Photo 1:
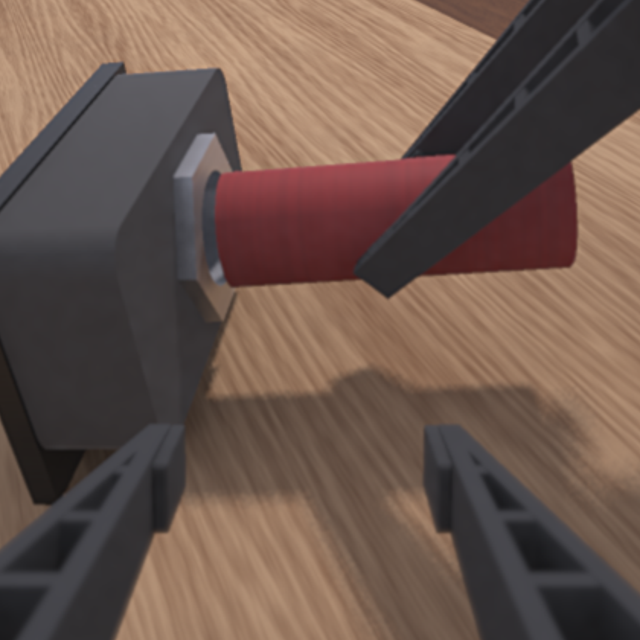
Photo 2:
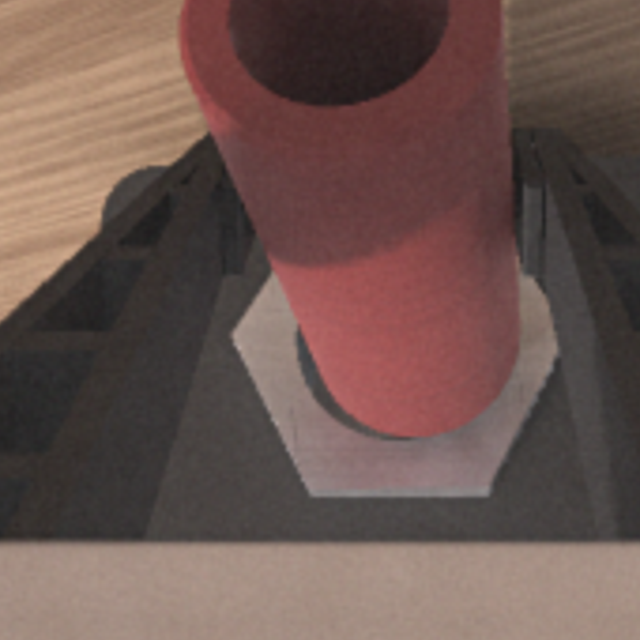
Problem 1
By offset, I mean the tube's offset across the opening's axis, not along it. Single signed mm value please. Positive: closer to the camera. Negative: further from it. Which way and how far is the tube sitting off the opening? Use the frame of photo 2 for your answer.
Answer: 1.1
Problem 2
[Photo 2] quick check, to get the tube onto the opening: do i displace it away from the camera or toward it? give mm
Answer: away from the camera, 1.1 mm
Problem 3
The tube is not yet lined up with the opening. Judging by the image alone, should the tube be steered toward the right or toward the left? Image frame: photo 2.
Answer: Toward the left
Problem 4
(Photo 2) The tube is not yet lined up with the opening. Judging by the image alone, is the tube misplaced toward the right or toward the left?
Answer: Toward the right
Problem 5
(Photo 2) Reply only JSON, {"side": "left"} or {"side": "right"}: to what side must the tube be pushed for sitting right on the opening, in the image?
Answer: {"side": "left"}
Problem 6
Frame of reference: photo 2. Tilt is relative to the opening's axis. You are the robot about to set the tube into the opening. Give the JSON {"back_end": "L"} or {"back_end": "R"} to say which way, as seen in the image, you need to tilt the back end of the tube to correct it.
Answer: {"back_end": "R"}
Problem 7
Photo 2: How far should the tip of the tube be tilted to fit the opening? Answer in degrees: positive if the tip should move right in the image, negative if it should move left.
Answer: -3°
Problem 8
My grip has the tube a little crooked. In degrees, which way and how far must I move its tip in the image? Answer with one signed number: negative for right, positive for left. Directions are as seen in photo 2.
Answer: 3°
